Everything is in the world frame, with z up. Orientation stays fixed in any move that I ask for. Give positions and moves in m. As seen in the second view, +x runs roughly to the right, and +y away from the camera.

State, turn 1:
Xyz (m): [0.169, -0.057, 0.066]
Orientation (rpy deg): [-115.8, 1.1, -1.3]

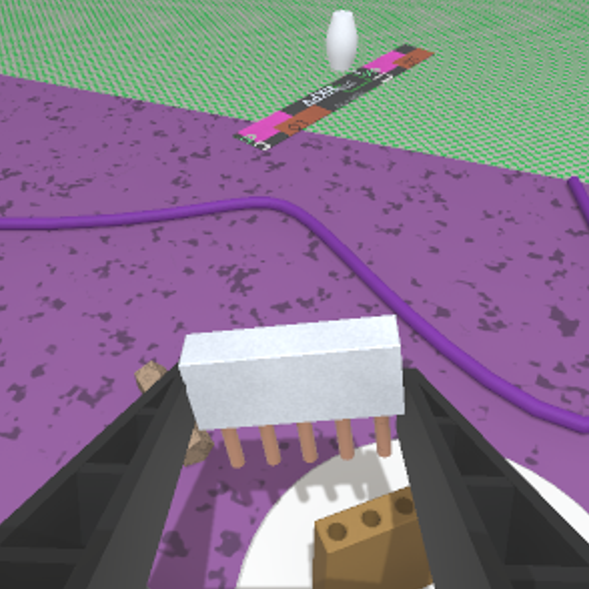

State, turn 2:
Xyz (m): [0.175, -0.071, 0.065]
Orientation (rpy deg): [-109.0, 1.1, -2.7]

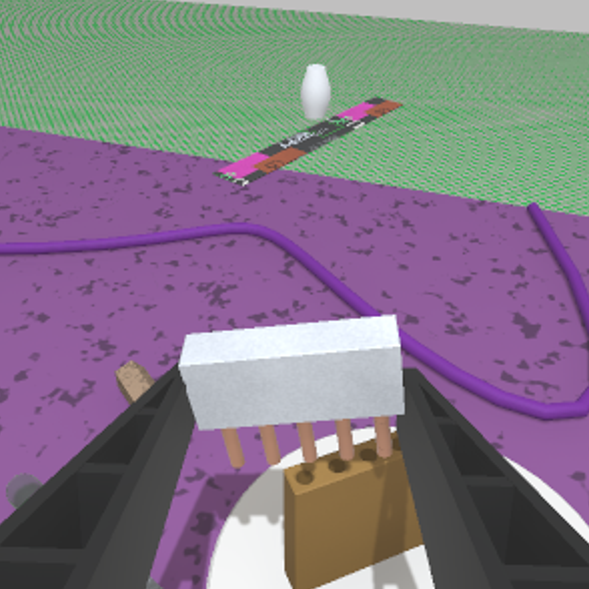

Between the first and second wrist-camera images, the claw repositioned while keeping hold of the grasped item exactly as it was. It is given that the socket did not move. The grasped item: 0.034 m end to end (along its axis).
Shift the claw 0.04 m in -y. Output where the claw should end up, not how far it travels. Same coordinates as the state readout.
[0.175, -0.111, 0.065]
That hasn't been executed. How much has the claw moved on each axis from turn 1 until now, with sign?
[0.006, -0.014, -0.001]
